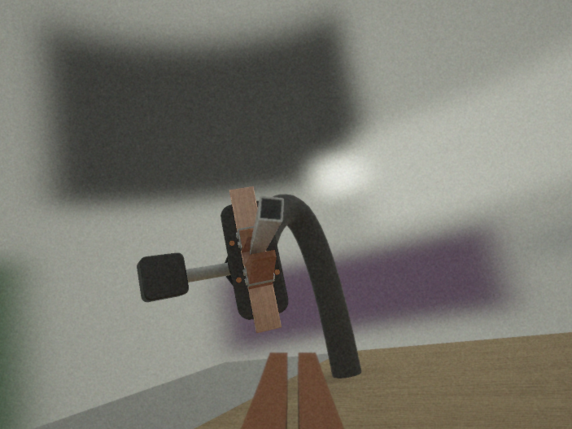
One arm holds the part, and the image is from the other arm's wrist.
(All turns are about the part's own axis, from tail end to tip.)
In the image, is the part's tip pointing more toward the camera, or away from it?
Toward
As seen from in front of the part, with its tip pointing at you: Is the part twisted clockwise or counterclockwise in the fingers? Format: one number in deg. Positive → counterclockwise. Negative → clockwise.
-16
